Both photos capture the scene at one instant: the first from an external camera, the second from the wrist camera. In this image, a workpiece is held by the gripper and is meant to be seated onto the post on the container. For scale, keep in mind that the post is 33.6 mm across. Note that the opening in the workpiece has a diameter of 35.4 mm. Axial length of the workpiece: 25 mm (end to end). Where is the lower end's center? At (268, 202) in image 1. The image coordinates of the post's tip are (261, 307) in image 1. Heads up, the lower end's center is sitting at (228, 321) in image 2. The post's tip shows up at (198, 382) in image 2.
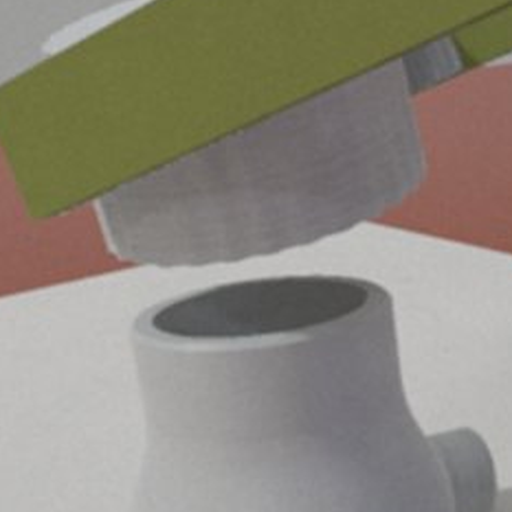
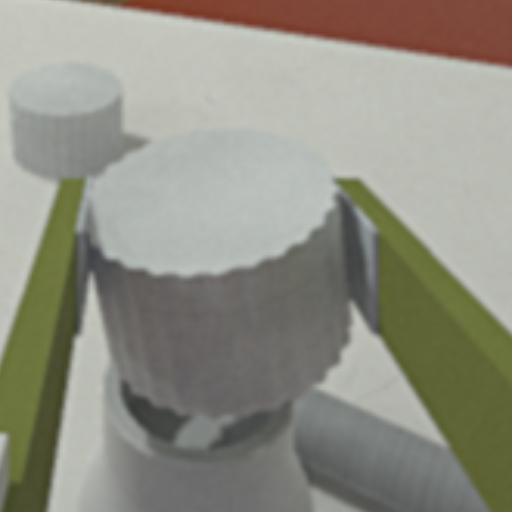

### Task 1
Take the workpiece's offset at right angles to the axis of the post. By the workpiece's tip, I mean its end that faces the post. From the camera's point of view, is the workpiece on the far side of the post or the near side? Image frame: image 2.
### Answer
The far side

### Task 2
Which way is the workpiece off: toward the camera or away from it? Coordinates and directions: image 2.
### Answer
Away from the camera, 1 mm.

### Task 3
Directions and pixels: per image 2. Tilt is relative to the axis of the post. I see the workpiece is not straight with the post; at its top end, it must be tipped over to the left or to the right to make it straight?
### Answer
It must be tipped to the right.

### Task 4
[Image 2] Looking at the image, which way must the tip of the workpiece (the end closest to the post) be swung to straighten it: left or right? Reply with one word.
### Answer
left
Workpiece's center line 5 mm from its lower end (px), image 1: (257, 165)
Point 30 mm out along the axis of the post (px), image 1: (226, 68)
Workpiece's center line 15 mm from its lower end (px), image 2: (215, 245)
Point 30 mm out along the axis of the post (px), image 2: (202, 235)
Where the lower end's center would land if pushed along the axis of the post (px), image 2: (225, 380)
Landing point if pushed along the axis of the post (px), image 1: (281, 297)

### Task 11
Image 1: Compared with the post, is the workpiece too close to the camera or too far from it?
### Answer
Too far

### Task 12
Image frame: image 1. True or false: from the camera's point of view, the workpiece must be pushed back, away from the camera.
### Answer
False

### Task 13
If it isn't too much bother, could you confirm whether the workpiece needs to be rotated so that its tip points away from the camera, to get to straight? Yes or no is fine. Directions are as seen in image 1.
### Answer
No

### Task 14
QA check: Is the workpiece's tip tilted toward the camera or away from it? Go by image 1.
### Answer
The tip is tilted 6° away from the camera.
